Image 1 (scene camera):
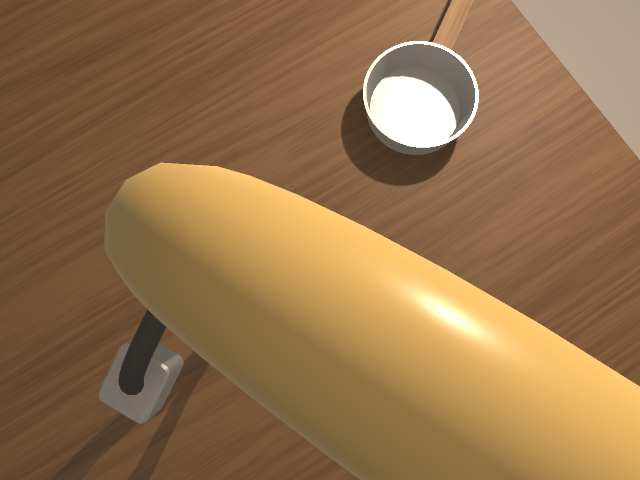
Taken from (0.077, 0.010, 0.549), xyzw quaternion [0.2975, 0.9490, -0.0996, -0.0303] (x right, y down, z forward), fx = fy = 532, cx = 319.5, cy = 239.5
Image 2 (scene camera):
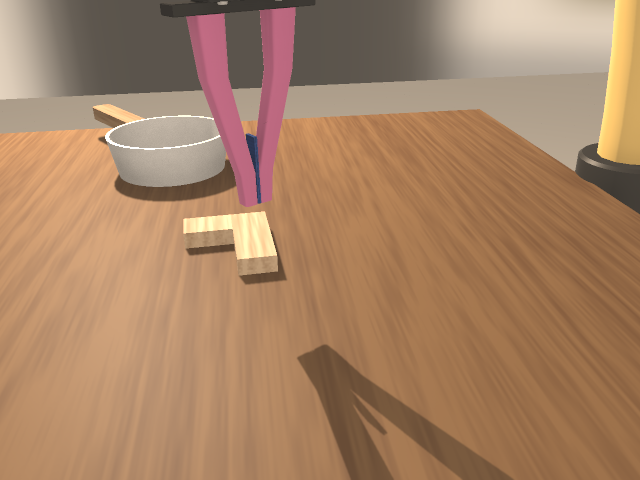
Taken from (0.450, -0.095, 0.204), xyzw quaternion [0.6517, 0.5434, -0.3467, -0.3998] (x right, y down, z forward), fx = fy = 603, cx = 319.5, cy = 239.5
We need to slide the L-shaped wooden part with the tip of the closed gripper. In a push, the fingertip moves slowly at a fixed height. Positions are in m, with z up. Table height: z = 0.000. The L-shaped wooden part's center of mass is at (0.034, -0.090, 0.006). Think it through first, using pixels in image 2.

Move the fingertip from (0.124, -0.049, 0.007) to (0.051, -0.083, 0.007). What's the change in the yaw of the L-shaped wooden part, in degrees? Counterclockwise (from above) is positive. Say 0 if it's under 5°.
Center of mass: (238, 237)
Path: (310, 291) to (248, 246)
Looking along the push, its line passes 0.001 m left of the center of mass.
That leaves almost no lever to turn it.
Answer: 0
